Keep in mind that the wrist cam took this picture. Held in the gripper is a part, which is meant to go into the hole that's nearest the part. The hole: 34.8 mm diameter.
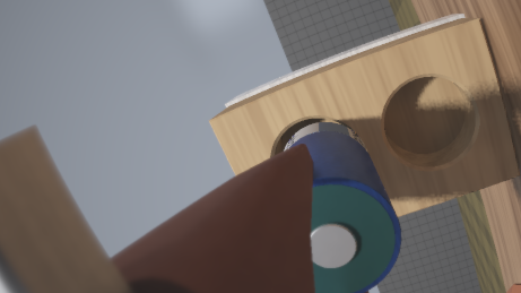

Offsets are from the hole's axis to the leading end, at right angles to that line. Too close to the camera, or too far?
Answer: Too close.
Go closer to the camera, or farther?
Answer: Farther.
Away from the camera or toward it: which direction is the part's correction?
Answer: Away from the camera.
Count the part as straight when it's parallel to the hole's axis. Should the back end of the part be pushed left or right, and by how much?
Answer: Left, 5°
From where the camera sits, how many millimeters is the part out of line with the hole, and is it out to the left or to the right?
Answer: 2.7 mm, to the right
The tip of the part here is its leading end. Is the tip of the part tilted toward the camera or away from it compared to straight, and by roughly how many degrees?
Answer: Away from the camera, 5°
